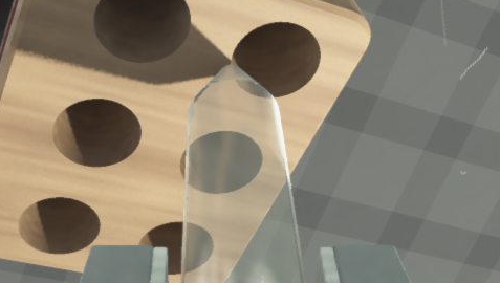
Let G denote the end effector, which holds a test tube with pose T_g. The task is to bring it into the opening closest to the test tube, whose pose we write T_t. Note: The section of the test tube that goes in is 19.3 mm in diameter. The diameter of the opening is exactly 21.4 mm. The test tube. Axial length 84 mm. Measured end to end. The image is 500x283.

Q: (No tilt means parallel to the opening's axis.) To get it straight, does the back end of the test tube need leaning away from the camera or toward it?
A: Away from the camera
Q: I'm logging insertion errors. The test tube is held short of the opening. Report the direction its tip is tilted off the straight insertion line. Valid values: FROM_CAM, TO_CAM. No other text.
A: FROM_CAM
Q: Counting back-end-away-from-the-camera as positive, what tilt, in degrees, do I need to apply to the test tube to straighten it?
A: 4 degrees
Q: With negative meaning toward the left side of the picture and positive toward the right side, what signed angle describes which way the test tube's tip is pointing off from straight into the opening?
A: +6°
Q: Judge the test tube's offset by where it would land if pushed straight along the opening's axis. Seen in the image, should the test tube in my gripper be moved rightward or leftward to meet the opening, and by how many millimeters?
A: Rightward, 10.8 mm
